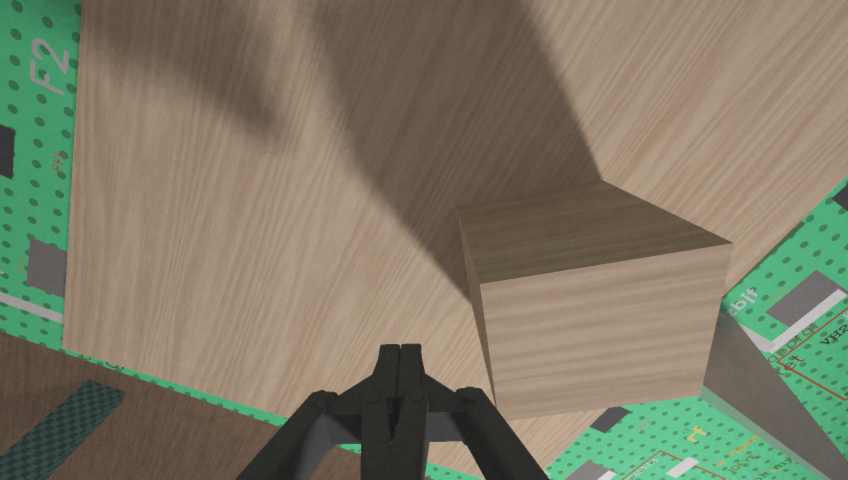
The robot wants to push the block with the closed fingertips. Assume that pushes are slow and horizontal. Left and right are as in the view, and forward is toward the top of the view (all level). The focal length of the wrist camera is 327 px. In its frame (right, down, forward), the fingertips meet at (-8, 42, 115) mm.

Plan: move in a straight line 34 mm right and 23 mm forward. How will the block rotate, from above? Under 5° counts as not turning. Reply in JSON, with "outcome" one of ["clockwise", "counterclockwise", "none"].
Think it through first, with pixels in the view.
The push goes from (401, 359) to (504, 305).
In the view, it goes mostly right.
The center of mass is at (557, 285). Projected to the push's height, it's at (589, 330).
The push's line passes above the center of mass.
Pushing right, above the center of mass, turns it clockwise.
Answer: {"outcome": "clockwise"}
